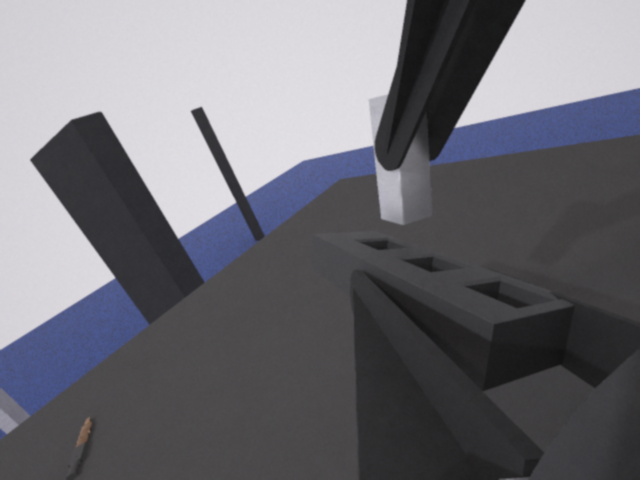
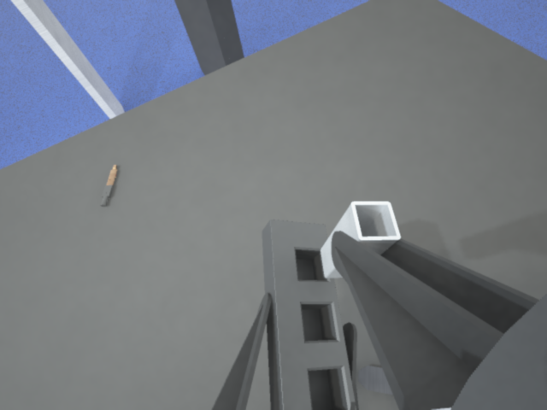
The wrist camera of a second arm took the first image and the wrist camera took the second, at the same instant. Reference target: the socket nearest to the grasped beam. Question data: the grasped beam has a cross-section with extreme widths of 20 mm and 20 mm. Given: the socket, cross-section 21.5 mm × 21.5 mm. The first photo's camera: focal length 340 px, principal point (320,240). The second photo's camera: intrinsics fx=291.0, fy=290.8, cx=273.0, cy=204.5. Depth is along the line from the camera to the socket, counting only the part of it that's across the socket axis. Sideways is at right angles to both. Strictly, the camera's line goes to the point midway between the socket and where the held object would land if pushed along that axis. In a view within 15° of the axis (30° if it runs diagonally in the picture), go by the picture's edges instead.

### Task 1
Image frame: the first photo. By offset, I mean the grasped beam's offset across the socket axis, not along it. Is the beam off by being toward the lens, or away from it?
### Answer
Away from the lens, 4.1 mm.
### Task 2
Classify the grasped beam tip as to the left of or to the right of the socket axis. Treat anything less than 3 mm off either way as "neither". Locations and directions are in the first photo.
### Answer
right
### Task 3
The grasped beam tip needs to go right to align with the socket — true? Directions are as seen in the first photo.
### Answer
no
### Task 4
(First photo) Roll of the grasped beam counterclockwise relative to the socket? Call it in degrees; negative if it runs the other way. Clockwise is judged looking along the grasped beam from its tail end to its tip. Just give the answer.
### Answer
0
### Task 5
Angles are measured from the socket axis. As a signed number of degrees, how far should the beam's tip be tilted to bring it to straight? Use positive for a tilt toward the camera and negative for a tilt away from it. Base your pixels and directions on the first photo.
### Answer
+8°
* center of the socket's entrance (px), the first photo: (383,243)
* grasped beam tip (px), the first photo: (406,216)
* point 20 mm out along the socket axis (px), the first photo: (386,206)
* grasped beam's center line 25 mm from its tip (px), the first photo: (402,170)
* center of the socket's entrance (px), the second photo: (312,264)
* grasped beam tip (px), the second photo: (337,262)
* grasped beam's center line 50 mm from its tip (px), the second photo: (365,230)
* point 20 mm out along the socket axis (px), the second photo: (325,253)
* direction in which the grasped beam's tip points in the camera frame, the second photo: [-0.10, 0.49, 0.86]
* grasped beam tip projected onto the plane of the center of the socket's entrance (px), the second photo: (326,269)
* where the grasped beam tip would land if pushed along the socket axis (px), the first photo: (403,243)
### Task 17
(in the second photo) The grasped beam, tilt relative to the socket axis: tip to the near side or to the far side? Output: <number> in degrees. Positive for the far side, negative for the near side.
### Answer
+11
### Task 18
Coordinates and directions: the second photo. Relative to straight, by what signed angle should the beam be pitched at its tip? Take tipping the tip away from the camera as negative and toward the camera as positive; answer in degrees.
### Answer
+11°
